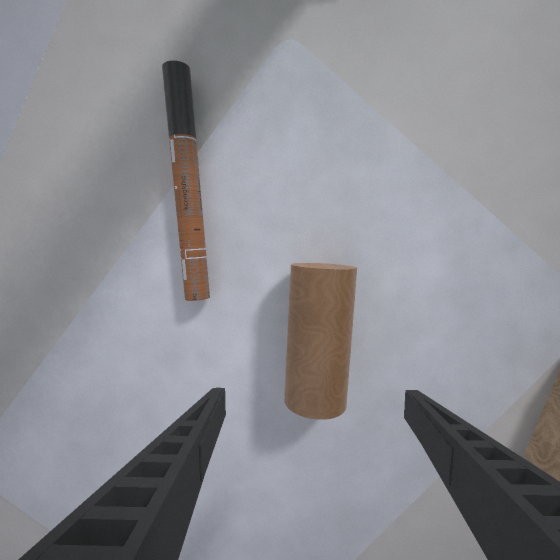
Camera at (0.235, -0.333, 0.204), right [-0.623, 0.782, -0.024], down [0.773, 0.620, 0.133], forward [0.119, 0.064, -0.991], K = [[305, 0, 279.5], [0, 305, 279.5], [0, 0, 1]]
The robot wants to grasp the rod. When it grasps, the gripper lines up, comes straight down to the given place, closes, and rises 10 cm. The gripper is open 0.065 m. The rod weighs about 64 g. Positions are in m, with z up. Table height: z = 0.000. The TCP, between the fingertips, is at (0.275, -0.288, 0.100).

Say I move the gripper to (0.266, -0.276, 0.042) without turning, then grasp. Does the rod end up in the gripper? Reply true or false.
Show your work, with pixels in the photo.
Open fingertips: (274, 346) and (393, 347)
Their height above the table: 0.042 m
Way in: clear.
Between the pads: nothing. They close 0.002 m short of it.
Answer: false

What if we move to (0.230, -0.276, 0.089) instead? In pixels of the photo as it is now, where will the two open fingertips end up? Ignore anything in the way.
(326, 321) and (497, 323)

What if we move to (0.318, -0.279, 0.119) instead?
(155, 547) and (359, 552)

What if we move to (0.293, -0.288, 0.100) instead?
(198, 434) and (373, 437)

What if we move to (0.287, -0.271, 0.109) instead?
(239, 471) and (430, 475)

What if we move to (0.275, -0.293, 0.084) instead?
(224, 374) and (381, 376)

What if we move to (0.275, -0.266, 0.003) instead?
(279, 346) and (375, 347)

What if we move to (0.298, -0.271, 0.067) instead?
(240, 420) and (374, 422)
